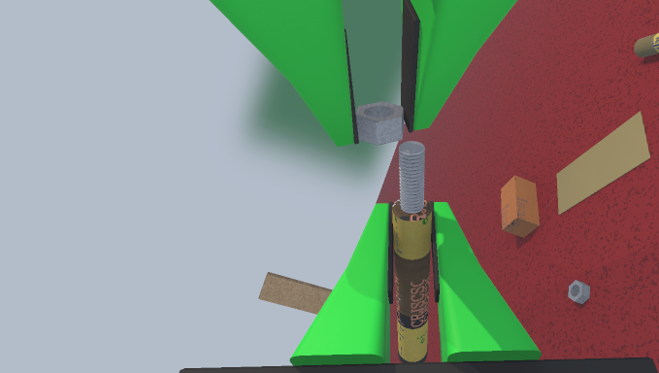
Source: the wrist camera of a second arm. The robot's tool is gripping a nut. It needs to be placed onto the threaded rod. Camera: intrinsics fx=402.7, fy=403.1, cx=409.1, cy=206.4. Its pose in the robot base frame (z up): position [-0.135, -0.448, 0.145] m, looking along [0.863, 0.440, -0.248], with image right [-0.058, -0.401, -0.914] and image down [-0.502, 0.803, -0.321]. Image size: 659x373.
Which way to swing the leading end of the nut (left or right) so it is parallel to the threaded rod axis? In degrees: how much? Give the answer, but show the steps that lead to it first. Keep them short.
Leading end at [380, 134]
10 mm back along its center line: [377, 87]
If it were straight, that would be at [378, 88]
The difference has a component of 0.2 px left
At about 5.08 px/mm, that's 0.2 / 5.08 = 0.0 mm
Its tail end leans asin(0.0 / 10) = 0° that way
Answer: 0°

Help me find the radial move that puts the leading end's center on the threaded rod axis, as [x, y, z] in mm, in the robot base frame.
[0.5, -2.8, -6.0]

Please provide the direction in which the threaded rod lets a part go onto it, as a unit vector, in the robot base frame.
[0.15, 0.90, -0.41]

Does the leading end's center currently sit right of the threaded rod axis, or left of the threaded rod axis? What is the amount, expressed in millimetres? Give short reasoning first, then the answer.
Leading end at [380, 134], threaded rod at [411, 147]
Gap along the axis ≈ 3.8 mm
Pushed straight on, it lands at [381, 149]
Its miss has a component of 30.2 px left
Scale that way ≈ 4.57 px/mm
Offset = 30.2 / 4.57 = 6.6 mm
Answer: 6.6 mm left

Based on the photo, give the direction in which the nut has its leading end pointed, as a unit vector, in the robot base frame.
[0.10, 0.90, -0.42]

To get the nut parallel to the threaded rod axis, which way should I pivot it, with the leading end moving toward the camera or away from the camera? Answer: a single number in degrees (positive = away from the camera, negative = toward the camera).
3

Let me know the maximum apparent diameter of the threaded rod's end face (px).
26

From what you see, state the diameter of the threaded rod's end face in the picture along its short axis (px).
13

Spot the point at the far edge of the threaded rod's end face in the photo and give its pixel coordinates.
[411, 140]

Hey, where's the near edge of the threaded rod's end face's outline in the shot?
[412, 154]

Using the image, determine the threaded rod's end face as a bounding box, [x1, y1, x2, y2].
[398, 140, 424, 154]

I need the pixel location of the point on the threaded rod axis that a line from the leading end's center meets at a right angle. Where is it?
[411, 131]

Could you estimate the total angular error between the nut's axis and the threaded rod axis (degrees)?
3
